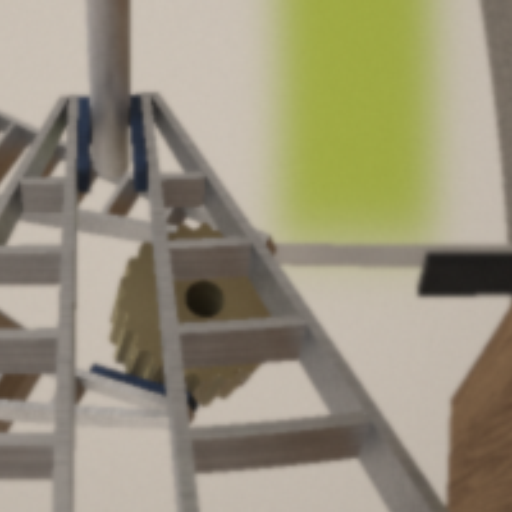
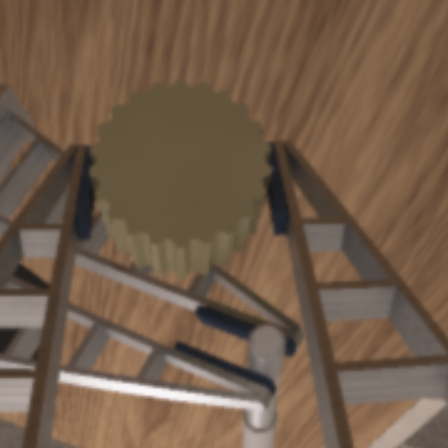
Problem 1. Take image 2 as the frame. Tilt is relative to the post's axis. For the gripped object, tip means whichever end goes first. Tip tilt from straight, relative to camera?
9° away from the camera.

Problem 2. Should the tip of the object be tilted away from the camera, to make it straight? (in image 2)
No

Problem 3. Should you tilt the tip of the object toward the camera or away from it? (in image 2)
toward

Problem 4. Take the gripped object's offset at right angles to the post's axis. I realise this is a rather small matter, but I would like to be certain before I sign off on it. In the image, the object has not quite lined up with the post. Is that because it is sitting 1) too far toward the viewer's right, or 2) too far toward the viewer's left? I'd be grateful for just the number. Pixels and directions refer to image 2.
2

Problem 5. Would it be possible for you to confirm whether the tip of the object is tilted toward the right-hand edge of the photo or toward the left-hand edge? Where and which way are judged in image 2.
It is tilted toward the left-hand edge.

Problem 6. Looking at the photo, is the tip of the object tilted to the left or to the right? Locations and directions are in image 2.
To the left.

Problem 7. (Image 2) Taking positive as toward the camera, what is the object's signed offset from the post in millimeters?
-29.3 mm

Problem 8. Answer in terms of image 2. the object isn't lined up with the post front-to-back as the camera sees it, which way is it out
back, away from the camera

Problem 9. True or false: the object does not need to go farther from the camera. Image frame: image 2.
True
